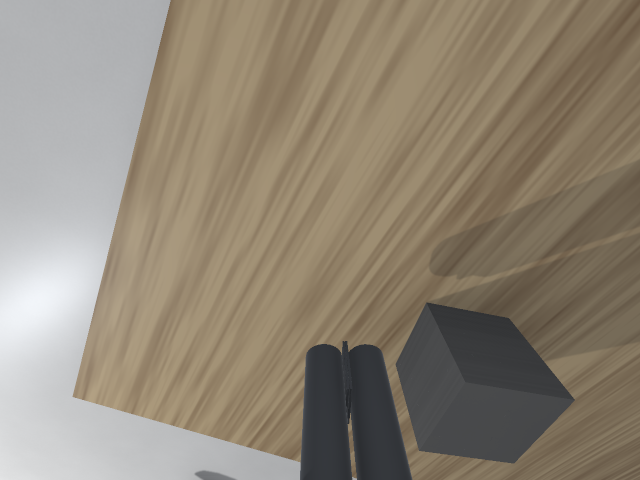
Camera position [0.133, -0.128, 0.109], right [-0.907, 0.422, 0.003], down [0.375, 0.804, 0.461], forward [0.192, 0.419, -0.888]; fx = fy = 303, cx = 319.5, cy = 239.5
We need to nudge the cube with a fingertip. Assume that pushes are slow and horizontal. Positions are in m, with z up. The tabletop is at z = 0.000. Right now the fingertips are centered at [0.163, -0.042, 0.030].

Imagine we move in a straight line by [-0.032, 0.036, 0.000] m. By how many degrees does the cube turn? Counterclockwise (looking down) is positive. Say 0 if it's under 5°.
0

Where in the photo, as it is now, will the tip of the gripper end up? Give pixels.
[452, 390]

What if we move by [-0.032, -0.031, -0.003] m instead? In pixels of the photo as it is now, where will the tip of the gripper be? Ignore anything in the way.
[397, 257]

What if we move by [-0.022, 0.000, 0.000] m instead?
[399, 340]

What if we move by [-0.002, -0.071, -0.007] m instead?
[255, 180]
